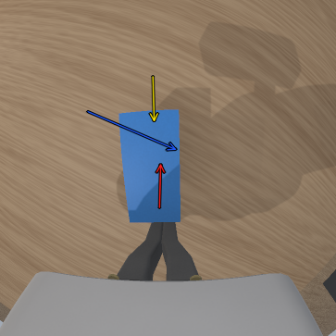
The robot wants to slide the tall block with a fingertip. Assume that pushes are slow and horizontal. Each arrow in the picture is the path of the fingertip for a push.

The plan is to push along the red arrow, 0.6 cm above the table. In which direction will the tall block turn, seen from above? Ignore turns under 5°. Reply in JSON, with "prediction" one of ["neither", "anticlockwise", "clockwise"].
{"prediction": "neither"}
